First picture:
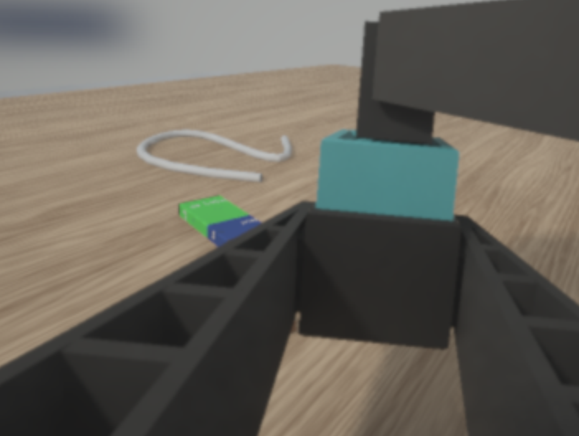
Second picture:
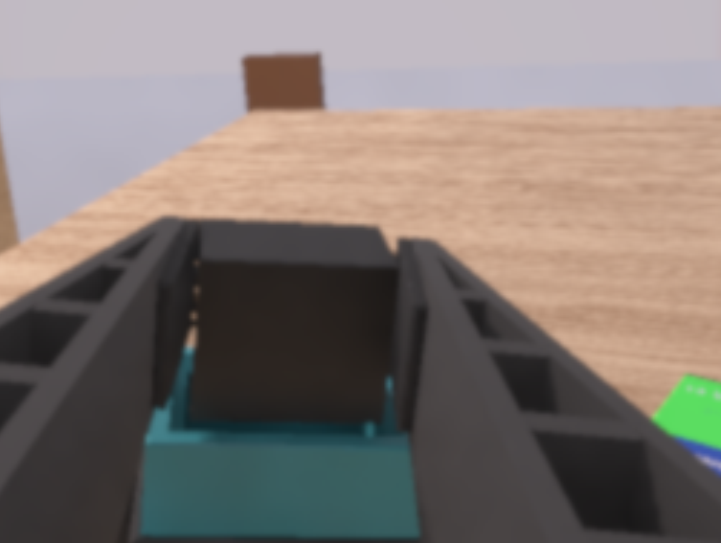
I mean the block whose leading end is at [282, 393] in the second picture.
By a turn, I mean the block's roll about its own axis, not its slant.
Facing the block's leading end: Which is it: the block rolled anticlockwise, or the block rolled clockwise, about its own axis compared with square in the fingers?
Clockwise
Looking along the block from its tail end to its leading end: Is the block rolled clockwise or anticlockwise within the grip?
Anticlockwise
